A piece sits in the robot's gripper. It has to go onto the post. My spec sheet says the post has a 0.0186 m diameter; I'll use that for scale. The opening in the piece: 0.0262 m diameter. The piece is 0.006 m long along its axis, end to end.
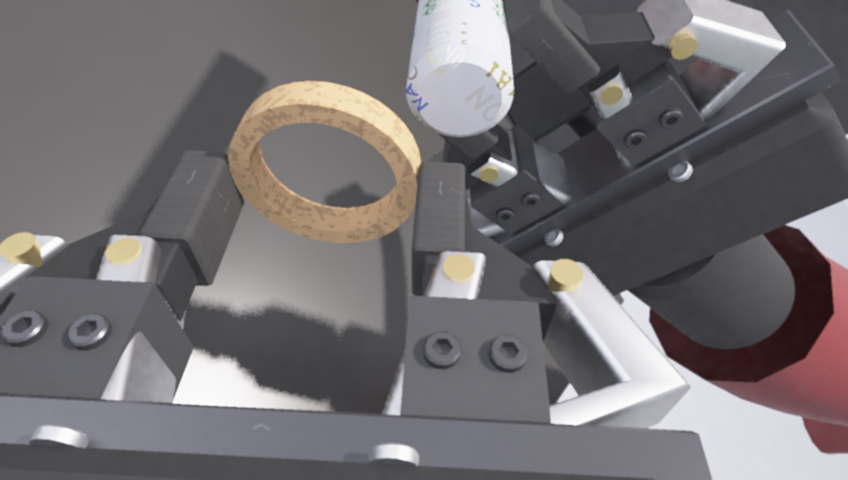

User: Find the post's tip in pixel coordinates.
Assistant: (459, 100)
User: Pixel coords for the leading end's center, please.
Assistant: (331, 158)
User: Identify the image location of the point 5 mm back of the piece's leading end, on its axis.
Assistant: (325, 177)
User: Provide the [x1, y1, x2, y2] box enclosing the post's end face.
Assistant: [417, 62, 502, 134]
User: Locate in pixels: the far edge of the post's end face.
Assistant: (450, 134)
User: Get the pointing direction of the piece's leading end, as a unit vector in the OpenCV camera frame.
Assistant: [0.08, -0.76, 0.65]
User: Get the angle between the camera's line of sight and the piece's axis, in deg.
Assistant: 44 deg
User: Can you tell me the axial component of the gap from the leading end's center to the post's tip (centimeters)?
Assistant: 0.32 cm
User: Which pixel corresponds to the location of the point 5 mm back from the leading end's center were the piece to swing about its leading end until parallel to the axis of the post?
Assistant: (326, 177)
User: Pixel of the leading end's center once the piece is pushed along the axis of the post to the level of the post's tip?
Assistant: (334, 147)
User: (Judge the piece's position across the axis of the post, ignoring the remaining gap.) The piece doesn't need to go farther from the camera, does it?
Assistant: No, it doesn't.
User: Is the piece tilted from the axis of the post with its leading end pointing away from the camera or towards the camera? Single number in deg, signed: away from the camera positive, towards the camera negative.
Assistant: -1
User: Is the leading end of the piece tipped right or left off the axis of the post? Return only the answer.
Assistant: right
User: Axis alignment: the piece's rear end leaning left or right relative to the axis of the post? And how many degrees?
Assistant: left, 2 deg
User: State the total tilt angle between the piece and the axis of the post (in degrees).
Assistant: 2 deg
